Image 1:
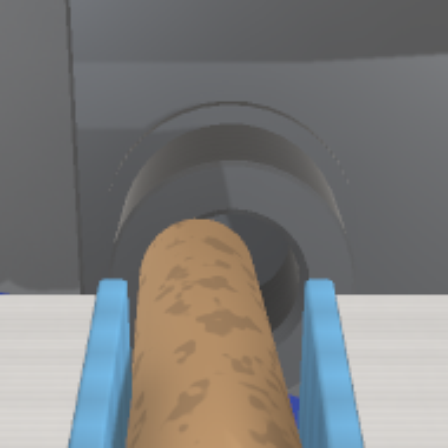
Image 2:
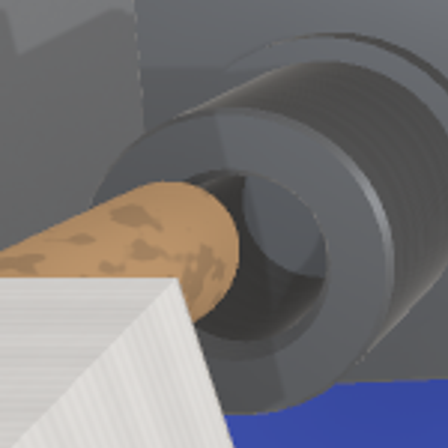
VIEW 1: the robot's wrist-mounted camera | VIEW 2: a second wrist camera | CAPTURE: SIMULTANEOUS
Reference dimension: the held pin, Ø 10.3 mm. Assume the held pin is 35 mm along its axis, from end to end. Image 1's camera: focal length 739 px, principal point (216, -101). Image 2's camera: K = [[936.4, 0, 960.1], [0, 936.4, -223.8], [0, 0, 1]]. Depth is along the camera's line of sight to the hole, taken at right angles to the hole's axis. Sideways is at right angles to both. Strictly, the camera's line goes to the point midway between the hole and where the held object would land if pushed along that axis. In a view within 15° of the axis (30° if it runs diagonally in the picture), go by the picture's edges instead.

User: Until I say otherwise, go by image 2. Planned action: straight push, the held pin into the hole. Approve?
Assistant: Not yet. Tilt the held pin's back end 3° down in the image and 6° farther from the camera, pivoting on its leading end. Move the held pin 3.4 mm down in the image and 1.6 mm closer to the camera. Then guide it straight in.
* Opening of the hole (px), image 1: (232, 285)
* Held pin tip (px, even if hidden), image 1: (196, 274)
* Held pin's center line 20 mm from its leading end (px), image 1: (209, 414)
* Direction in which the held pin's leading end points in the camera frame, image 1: [-0.07, 0.06, 1.00]
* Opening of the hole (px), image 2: (232, 265)
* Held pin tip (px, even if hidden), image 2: (168, 252)
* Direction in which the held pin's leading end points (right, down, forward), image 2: [-0.07, 0.06, 1.00]
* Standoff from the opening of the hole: 1.6 mm
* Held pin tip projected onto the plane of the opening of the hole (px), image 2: (187, 240)
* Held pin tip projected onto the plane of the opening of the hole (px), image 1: (197, 265)

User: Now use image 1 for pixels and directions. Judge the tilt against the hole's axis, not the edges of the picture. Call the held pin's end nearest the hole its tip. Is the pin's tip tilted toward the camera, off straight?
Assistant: No.

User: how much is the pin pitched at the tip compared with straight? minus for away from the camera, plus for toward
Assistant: -6°
